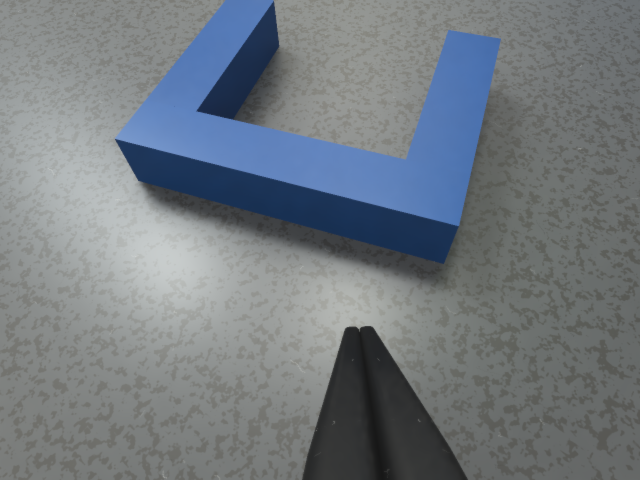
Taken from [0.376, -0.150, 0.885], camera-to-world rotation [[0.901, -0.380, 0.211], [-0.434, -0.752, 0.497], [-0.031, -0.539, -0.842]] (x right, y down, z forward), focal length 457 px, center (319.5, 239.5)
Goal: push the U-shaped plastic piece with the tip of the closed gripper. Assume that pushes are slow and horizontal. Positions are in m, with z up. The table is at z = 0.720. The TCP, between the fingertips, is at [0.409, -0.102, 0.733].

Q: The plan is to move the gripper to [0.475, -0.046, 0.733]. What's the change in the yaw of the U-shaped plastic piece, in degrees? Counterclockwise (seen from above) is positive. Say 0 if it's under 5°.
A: 20

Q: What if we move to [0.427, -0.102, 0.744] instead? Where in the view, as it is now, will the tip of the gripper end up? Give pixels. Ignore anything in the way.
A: [409, 302]

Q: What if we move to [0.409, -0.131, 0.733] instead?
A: [402, 414]

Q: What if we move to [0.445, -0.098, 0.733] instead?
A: [441, 285]

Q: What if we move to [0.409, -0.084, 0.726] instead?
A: [335, 303]

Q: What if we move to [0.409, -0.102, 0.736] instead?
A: [359, 334]

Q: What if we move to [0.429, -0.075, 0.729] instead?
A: [370, 258]

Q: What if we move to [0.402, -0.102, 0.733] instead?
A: [341, 345]
